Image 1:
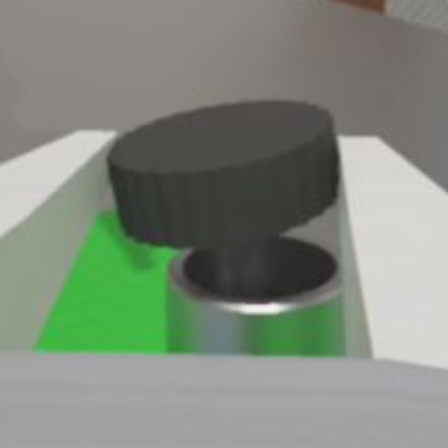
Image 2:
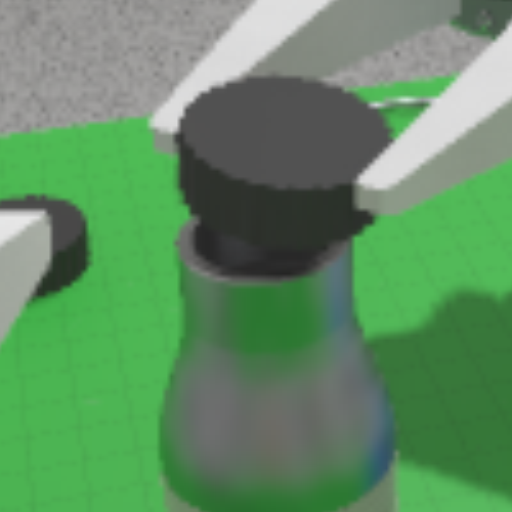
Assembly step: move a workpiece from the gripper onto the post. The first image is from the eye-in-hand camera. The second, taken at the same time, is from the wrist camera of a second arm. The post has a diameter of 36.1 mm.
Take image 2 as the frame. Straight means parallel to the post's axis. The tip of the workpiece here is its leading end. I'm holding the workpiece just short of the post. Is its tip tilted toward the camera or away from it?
Away from the camera.
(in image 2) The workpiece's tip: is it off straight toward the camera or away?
Away, by 5°.
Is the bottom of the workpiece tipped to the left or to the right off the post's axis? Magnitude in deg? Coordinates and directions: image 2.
8° left
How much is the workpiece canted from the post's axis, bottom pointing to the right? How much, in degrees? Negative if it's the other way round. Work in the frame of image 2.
-8
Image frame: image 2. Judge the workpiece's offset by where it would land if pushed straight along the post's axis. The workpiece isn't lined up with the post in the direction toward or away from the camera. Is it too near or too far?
Too near
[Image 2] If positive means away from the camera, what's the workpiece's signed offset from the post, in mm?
-3.2 mm
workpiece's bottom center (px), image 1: [231, 202]
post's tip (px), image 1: [260, 264]
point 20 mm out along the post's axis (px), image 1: [261, 164]
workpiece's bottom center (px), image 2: [282, 187]
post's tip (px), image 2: [263, 233]
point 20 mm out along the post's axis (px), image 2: [257, 147]
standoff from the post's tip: 12.4 mm
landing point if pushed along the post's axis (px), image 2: [285, 240]
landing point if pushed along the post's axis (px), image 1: [231, 264]
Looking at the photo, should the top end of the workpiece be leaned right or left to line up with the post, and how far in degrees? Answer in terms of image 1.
Right, 9°
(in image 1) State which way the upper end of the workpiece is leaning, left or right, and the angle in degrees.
Left, 9 degrees
